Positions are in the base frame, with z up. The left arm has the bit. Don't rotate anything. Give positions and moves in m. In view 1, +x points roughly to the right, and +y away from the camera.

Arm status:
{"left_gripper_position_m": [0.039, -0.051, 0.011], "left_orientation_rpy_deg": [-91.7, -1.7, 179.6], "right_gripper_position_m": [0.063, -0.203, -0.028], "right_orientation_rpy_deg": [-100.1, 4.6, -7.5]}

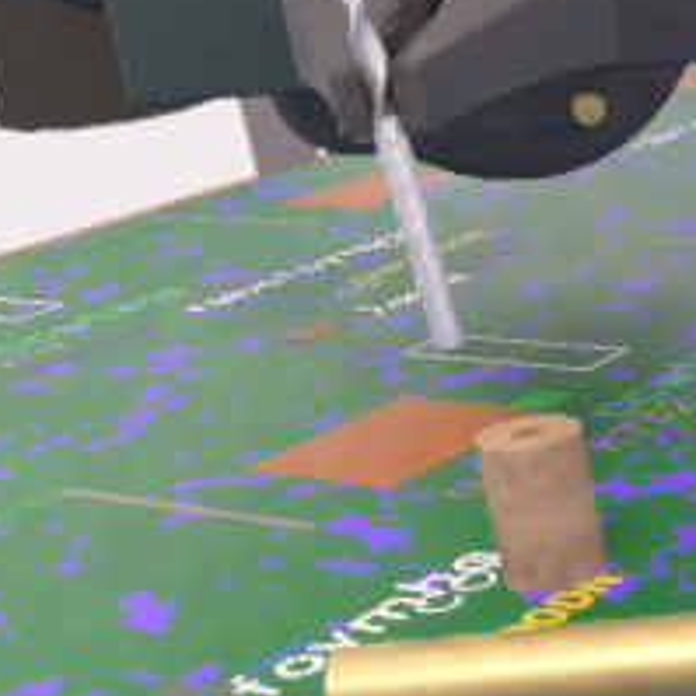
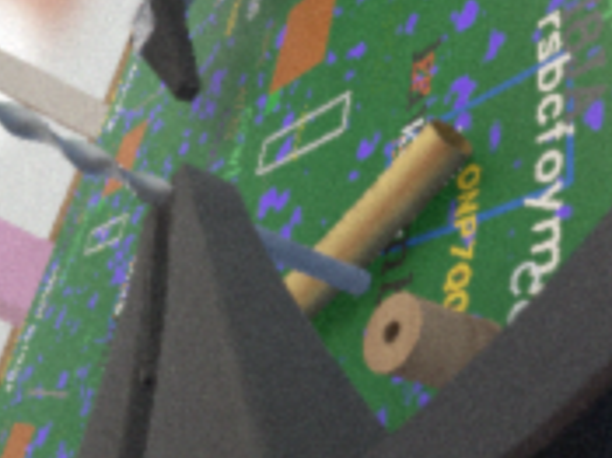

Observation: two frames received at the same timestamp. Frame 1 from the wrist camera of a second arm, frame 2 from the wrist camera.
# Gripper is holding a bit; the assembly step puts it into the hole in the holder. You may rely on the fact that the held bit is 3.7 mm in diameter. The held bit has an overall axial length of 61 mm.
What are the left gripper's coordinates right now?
[0.039, -0.051, 0.011]
